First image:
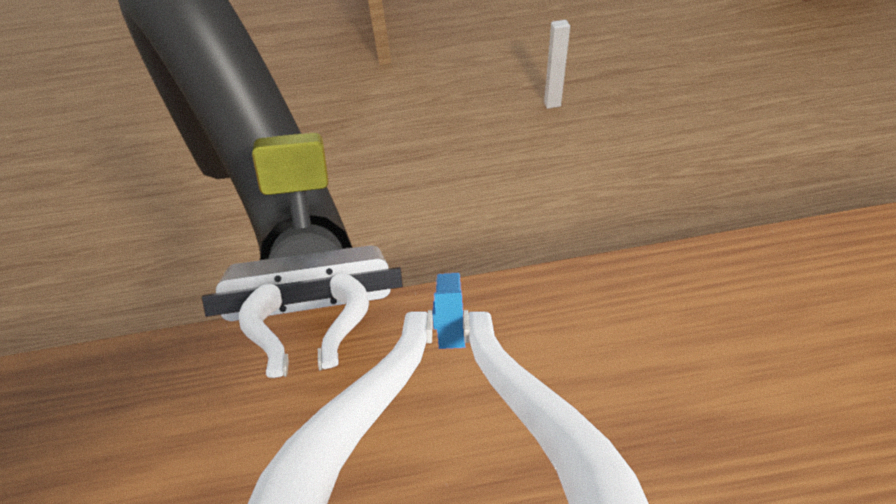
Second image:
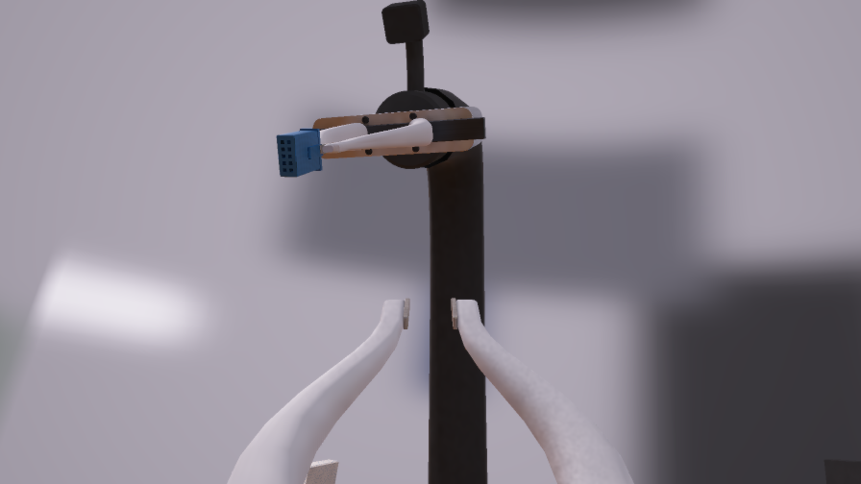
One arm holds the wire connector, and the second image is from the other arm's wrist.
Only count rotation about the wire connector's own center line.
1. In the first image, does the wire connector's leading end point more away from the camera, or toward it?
Away

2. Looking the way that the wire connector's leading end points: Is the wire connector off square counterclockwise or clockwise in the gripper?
Counterclockwise

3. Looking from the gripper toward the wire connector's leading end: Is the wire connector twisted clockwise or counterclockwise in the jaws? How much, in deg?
Counterclockwise, 4°
